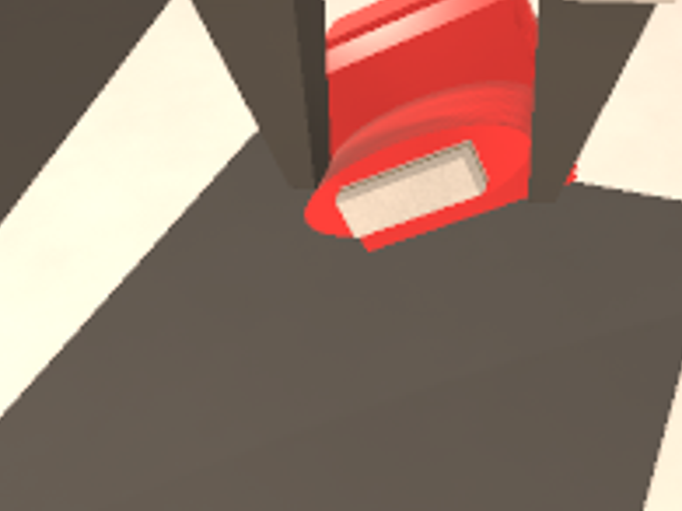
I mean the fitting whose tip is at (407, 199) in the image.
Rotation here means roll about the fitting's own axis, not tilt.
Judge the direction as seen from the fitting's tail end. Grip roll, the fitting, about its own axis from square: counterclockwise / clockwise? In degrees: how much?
clockwise, 24°

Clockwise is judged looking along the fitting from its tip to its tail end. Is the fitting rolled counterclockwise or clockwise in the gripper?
counterclockwise

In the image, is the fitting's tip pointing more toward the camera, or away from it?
toward

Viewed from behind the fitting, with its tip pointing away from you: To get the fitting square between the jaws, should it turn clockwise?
no

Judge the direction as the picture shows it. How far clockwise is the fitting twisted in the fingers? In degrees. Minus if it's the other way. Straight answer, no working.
-24
